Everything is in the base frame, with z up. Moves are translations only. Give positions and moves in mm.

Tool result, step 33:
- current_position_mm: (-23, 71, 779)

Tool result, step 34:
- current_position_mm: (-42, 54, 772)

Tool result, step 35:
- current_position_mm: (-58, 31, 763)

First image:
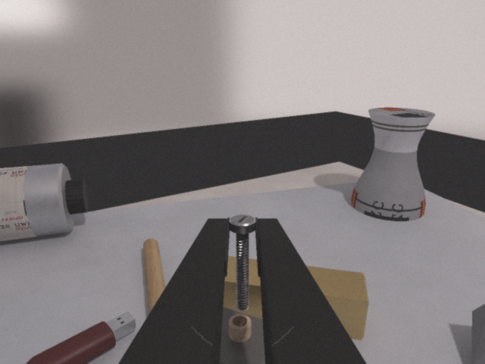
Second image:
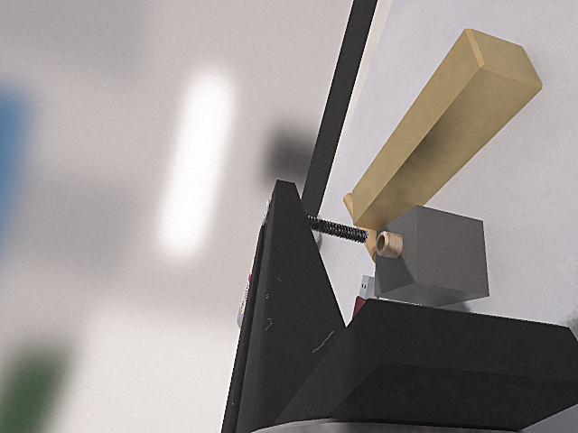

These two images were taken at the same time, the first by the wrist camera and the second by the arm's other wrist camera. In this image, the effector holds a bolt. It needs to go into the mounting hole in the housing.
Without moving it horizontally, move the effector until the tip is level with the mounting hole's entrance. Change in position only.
(0, 0, -7)
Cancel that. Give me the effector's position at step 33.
(-23, 71, 779)
